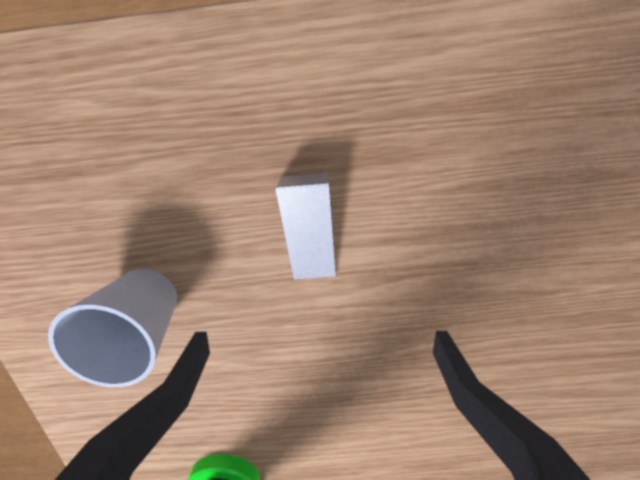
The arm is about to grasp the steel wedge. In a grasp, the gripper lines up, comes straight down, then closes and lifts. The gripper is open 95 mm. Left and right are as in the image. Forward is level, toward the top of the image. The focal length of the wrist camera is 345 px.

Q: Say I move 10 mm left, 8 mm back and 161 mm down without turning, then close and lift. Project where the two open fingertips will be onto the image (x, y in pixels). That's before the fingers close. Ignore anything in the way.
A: (254, 224) and (365, 223)

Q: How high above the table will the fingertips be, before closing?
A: 10 mm

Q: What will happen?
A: It's held firmly, and lifts cleanly.

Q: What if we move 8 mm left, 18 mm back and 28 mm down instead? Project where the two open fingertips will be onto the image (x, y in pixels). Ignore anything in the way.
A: (214, 333) and (398, 333)

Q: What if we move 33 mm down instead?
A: (227, 299) and (414, 299)

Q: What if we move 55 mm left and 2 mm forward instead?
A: (77, 338) and (304, 337)

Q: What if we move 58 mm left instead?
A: (71, 342) and (296, 342)
